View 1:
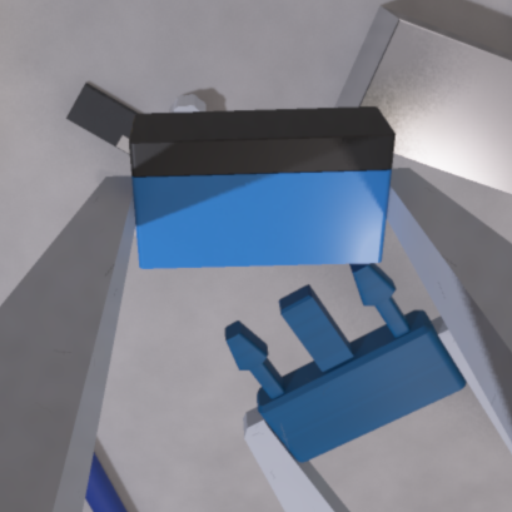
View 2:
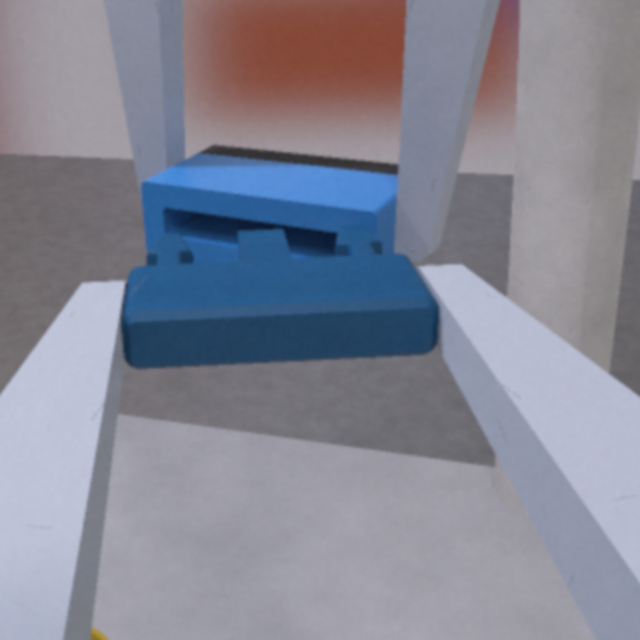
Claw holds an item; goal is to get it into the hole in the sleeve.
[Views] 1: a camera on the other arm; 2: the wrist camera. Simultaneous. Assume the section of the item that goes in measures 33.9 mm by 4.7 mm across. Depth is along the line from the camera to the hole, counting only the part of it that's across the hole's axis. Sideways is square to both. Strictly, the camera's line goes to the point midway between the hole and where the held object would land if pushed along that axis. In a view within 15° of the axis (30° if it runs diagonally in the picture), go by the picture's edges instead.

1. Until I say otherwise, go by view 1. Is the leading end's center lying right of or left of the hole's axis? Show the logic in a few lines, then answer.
Leading end at (293, 297), hole at (257, 246)
Gap along the axis ≈ 9.5 mm
Pushed straight in, it lands at (295, 253)
Its miss has a component of 38.2 px right
Scale that way ≈ 5.53 px/mm
Offset = 38.2 / 5.53 = 6.9 mm
=> Right
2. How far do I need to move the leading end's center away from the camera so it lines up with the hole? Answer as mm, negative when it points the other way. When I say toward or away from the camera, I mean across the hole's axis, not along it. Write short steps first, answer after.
View 1: leading end at (293, 297), hole at (257, 246)
View 2: leading end at (260, 243), hole at (252, 235)
Let g be the gap along the axis, d the offset away from view 1's camera, and s the offset to the right in view 1
s ≈ 6.9 mm
In view 1 it looks 9.4 mm out along the axis: 0.86 g - 0.51 d + 0.02 s = 9.4
In view 2 it looks 1.8 mm across the axis (down is positive): 0.85 d + 0.53 s = 1.8
Solving: g = 9.5 mm, d = -2.2 mm
=> +2.2
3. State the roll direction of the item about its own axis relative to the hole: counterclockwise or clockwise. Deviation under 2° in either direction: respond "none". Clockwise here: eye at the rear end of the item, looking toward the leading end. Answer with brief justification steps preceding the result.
Across its leading end, its midline runs from (224, 334) to (366, 258)
Matched to the hole, that would run from (224, 334) to (366, 258)
So it's rolled about 0°
=> none
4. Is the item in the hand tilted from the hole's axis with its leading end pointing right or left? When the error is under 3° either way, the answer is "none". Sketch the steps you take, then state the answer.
Leading end at (293, 297)
30 mm back along its center line: (369, 403)
If it were straight, that would be at (288, 416)
The difference has a component of 79.1 px right
At about 4.98 px/mm, that's 79.1 / 4.98 = 15.9 mm
Its rear end leans asin(15.9 / 30) = 32° that way, so its leading end points left
=> Left
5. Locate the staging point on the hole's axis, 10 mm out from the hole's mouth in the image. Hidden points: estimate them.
(257, 291)
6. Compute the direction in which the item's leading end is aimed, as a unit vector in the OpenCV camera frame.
[-0.55, -0.75, -0.35]
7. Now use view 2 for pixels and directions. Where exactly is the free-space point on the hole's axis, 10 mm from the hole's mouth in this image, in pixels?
(221, 257)
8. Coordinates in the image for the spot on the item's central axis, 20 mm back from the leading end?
(271, 292)
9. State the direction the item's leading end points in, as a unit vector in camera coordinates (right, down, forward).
[-0.02, -0.40, 0.92]
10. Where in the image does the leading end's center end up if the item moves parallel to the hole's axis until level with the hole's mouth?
(288, 223)
